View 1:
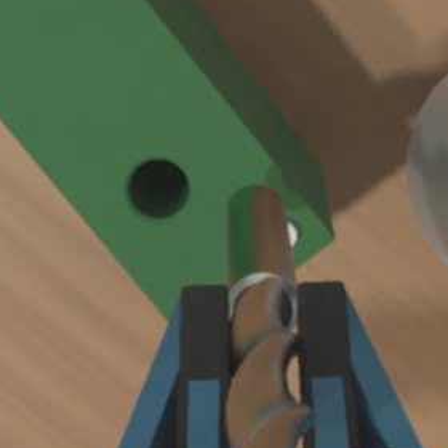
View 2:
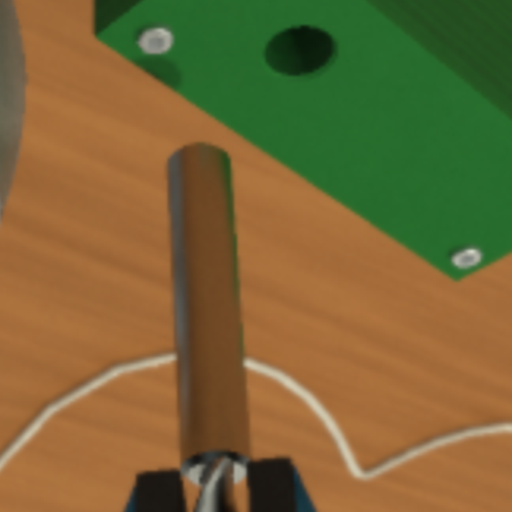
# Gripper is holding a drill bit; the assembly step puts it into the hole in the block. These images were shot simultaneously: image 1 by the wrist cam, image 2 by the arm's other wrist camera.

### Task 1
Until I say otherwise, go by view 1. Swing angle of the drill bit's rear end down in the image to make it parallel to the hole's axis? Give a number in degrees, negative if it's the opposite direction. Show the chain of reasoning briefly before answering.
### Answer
Leading end at (255, 212)
50 mm back along its center line: (264, 324)
If it were straight, that would be at (257, 325)
The difference has a component of 0.7 px up in the image
At about 8.92 px/mm, that's 0.7 / 8.92 = 0.1 mm
Its rear end leans asin(0.1 / 50) = 0° that way
Final answer: 0
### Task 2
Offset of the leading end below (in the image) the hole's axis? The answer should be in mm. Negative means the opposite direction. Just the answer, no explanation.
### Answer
-0.6
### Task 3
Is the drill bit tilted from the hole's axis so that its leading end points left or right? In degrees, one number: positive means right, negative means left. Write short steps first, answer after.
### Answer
Leading end at (255, 212)
50 mm back along its center line: (264, 324)
If it were straight, that would be at (257, 325)
The difference has a component of 6.0 px right
At about 9.41 px/mm, that's 6.0 / 9.41 = 0.6 mm
Its rear end leans asin(0.6 / 50) = 1° that way, so its leading end points left
Final answer: -1
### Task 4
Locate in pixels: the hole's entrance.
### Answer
(158, 189)
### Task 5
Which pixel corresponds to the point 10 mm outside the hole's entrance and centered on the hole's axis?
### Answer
(154, 206)
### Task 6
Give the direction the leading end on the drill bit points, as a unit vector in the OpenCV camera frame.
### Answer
[0.06, -0.30, 0.95]
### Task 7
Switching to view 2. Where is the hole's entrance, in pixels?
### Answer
(299, 54)
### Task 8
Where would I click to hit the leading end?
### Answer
(198, 159)
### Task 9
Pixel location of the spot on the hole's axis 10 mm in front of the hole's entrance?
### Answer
(306, 114)
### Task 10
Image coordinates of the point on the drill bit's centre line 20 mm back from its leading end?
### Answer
(206, 290)
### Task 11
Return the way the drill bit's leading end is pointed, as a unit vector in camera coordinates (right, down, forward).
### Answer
[-0.01, -0.89, 0.46]
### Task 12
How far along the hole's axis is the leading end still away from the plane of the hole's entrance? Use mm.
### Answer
15.0 mm
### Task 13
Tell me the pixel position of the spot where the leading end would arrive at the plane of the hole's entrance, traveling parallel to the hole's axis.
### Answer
(191, 69)
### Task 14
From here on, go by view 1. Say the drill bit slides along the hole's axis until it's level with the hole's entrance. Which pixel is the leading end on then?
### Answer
(255, 187)
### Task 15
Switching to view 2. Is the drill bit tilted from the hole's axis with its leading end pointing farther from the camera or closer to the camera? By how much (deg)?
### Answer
0 degrees
